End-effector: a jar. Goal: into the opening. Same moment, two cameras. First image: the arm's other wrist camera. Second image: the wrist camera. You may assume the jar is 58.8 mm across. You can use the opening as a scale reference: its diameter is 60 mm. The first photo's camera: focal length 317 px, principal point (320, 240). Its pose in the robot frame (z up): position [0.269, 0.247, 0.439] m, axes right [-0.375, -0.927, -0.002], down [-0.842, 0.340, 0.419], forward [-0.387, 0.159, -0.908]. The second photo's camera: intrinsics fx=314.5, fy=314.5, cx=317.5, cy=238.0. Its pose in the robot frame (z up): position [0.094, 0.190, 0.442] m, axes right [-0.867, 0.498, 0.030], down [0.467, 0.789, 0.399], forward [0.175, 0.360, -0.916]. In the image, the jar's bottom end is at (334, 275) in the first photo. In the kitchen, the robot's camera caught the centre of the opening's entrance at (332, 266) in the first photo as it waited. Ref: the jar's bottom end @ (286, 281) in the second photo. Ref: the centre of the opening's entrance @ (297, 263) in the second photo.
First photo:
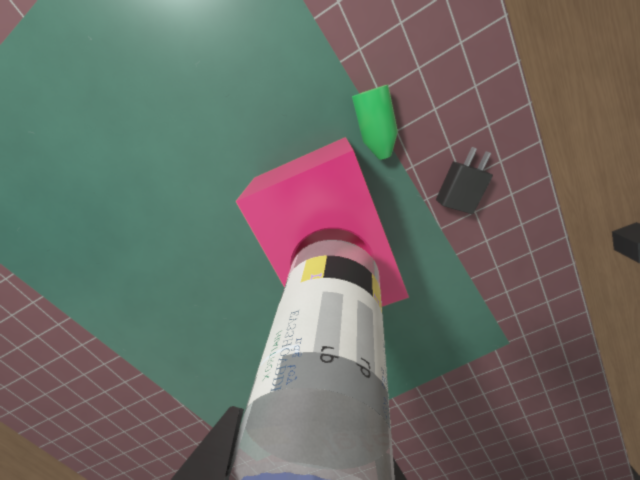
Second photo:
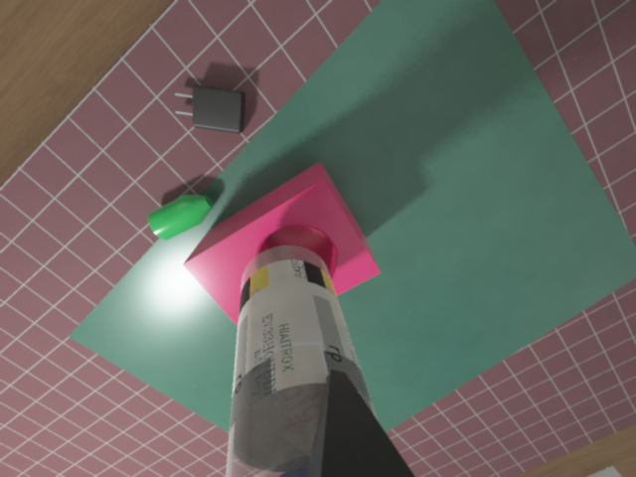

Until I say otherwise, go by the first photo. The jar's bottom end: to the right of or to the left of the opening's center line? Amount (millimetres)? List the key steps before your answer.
Leading end at (334, 275), opening at (332, 266)
Gap along the axis ≈ 25.1 mm
Pushed straight in, it lands at (333, 258)
Its miss has a component of 1.3 px to the right
Scale that way ≈ 1.34 px/mm
Offset = 1.3 / 1.34 = 1.0 mm
Answer: Right, 1.0 mm

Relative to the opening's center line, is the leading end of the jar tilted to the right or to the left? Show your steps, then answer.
Leading end at (334, 275)
50 mm back along its center line: (327, 333)
If it were straight, that would be at (338, 325)
The difference has a component of 11.3 px to the left
At about 1.89 px/mm, that's 11.3 / 1.89 = 6.0 mm
Its tail end leans asin(6.0 / 50) = 7° that way, so its leading end points to the right
Answer: Right

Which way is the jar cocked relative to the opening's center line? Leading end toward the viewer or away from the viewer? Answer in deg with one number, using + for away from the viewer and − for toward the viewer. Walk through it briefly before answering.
If it were straight, the jar would be seen about 31° from end-on
It's seen about 38° from end-on
Its tail end leans 38 - 31 = 7° away from the viewer, so its leading end points toward the viewer
Answer: -7

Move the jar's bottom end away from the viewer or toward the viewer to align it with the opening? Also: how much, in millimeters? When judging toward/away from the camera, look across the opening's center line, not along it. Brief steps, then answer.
The first photo: leading end at (334, 275), opening at (332, 266)
The second photo: leading end at (286, 281), opening at (297, 263)
Let g be the gap along the axis, d the offset away from the first photo's camera, and s the offset to the right in the first photo
s ≈ 1.0 mm
In the first photo it looks 6.2 mm out along the axis: 0.49 g + 0.87 d = 6.2
In the second photo it looks 12.8 mm out along the axis: 0.47 g - 0.26 d - 0.84 s = 12.8
Solving: g = 25.1 mm, d = -7.0 mm
Answer: Away, 7.0 mm
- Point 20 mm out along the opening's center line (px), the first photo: (333, 280)
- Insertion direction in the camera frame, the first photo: [0.00, -0.42, 0.91]
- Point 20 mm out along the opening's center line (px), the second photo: (296, 276)
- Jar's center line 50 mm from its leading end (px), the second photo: (292, 336)
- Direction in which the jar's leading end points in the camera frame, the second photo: [-0.16, -0.48, 0.86]
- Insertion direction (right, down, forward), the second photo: [-0.03, -0.40, 0.92]
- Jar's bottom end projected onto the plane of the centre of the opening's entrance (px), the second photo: (288, 263)

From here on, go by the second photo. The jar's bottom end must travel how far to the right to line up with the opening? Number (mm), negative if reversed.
7.0

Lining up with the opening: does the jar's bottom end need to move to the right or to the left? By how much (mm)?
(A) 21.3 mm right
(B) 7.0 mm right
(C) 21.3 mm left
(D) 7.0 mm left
B
